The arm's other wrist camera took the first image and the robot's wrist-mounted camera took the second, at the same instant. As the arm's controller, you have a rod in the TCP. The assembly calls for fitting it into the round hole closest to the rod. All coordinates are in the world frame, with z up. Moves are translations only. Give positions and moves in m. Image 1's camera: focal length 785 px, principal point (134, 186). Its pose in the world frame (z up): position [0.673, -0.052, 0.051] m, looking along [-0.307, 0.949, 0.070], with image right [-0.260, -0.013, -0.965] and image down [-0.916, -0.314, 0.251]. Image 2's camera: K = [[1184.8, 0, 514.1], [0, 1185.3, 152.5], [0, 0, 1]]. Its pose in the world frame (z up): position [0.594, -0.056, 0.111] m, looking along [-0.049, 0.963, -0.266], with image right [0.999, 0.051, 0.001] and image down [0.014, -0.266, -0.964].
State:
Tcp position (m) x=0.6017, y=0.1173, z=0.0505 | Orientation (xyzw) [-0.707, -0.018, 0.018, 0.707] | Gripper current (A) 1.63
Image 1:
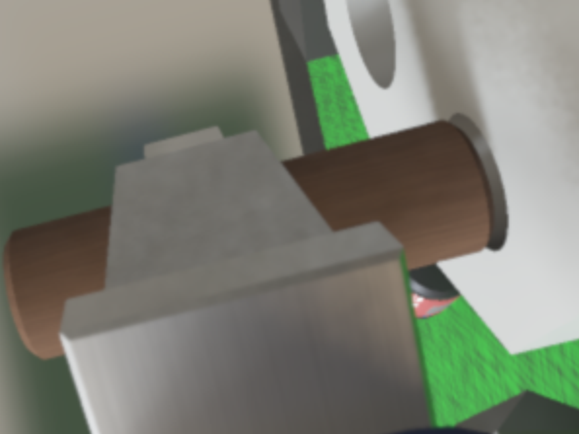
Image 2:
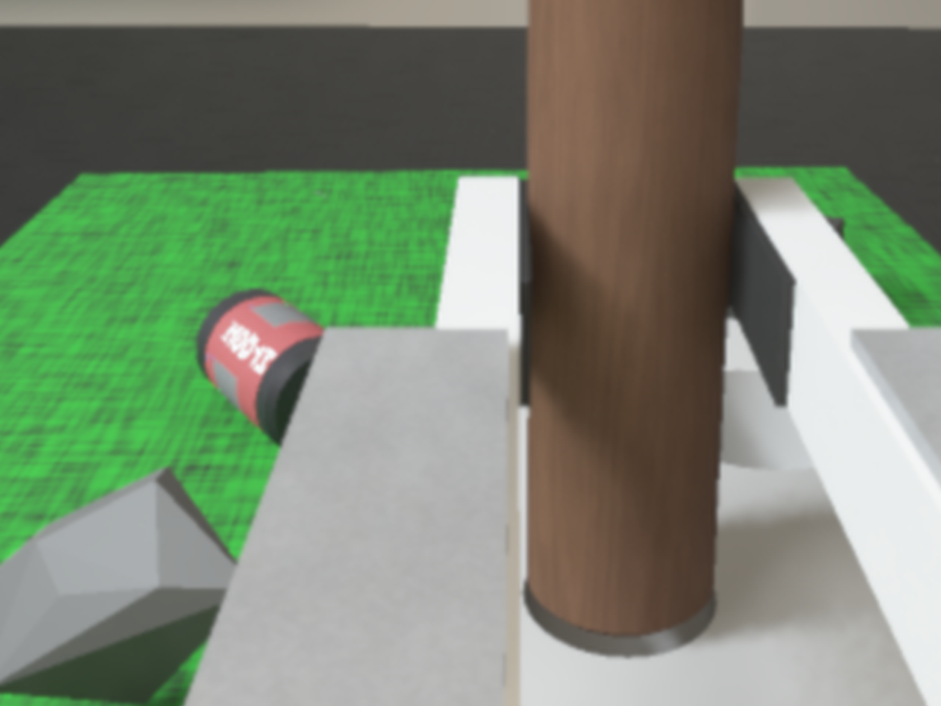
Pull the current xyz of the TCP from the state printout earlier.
x=0.6017, y=0.1173, z=0.0505
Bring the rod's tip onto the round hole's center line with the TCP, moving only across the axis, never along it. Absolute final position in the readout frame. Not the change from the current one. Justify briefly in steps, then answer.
Now at x=0.6017, y=0.1173, z=0.0505
Move by x=-0.0001, y=-0.0001, z=0.0000
x: 0.6017 - 0.0001 = 0.6016
y: 0.1173 - 0.0001 = 0.1172
z: 0.0505 + 0.0000 = 0.0505
Answer: x=0.6016, y=0.1172, z=0.0505
